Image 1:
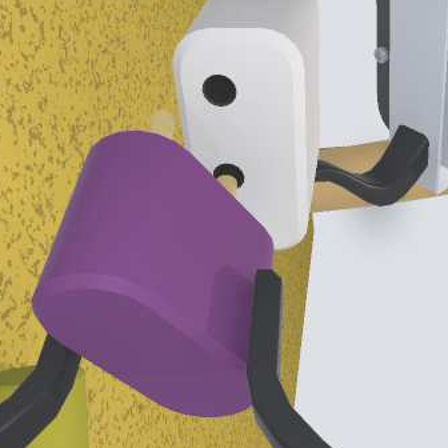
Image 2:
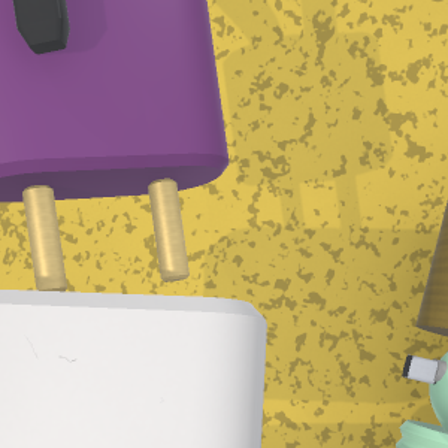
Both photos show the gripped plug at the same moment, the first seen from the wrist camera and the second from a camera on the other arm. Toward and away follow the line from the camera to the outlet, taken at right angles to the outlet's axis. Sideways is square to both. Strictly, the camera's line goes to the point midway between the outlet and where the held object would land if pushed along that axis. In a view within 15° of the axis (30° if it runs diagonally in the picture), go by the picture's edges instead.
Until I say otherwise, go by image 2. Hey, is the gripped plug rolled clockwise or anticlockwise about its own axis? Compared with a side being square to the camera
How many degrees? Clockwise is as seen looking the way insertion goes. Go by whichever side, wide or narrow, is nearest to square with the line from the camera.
17.4° anticlockwise
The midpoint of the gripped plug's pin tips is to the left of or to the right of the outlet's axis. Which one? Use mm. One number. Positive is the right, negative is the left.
-0.5
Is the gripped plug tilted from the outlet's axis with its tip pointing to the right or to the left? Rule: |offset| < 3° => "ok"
right
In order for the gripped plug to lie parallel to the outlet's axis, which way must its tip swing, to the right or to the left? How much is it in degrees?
11.2° left
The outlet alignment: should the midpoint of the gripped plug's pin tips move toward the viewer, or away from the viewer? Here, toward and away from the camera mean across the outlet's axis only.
toward
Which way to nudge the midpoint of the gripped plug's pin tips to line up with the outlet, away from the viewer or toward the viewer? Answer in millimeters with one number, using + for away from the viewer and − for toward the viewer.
-5.1
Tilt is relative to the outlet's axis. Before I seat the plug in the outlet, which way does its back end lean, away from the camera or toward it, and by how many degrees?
Toward the camera, by 1.7 degrees.
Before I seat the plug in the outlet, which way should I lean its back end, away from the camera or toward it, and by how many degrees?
Away from the camera, by 1.7 degrees.
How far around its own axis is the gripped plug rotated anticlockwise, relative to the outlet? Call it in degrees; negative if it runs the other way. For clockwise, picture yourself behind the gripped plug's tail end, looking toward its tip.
30.2
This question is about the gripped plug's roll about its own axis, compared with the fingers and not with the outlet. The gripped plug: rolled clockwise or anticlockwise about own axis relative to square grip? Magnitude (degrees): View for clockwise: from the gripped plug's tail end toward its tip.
30.2° anticlockwise
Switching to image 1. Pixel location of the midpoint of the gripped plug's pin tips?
[197, 150]
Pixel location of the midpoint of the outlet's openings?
[224, 135]
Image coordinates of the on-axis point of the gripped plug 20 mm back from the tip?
[181, 228]
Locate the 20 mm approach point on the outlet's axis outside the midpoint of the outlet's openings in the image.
[200, 194]
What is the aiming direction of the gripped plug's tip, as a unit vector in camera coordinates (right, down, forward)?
[0.07, -0.72, 0.69]
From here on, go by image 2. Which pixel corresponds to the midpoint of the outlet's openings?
[118, 304]
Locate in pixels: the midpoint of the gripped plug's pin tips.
[116, 286]
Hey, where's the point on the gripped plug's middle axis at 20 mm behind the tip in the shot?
[96, 150]
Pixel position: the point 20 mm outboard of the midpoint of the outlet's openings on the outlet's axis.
[126, 162]
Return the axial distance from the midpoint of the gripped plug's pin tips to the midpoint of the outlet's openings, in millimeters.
3.0
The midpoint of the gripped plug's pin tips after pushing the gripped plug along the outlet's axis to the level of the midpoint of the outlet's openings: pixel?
[115, 307]
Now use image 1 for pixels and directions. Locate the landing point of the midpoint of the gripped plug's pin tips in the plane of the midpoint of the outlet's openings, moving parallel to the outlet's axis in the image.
[200, 142]
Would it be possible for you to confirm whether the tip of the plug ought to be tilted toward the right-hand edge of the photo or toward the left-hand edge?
It ought to be tilted toward the right-hand edge.
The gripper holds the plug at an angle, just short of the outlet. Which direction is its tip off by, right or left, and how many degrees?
Left, 8.4 degrees
